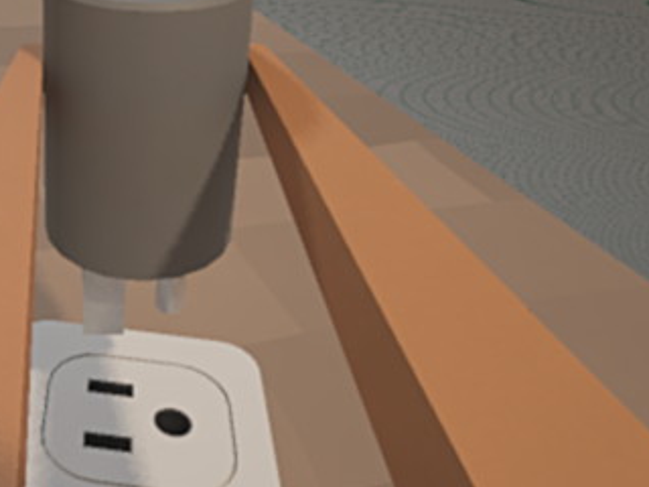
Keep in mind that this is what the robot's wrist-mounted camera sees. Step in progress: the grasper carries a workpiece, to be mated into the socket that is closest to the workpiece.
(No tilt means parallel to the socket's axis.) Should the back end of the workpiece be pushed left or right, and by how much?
Right, 4°
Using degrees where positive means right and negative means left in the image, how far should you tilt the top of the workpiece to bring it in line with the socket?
4°
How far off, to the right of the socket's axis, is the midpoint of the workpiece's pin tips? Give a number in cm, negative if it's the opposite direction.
-0.37
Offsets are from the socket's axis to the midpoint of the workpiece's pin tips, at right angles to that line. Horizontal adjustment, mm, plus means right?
3.7 mm
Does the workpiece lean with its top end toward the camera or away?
toward
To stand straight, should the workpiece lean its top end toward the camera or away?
away
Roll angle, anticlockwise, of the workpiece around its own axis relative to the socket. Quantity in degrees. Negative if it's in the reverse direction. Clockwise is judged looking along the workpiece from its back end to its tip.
5
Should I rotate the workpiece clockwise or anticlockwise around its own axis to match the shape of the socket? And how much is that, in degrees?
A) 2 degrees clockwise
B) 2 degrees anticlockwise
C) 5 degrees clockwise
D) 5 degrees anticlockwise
C
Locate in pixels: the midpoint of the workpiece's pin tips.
[133, 306]
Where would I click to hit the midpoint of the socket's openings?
[138, 417]
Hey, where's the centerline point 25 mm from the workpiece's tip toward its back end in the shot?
[138, 174]
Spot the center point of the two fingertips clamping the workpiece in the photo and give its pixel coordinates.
[141, 55]
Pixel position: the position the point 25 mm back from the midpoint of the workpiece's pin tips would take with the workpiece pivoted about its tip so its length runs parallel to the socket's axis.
[152, 170]
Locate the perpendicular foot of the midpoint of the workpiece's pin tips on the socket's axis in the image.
[156, 308]
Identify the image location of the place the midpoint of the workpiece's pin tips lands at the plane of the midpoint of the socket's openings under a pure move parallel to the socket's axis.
[117, 416]
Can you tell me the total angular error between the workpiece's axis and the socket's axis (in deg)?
6
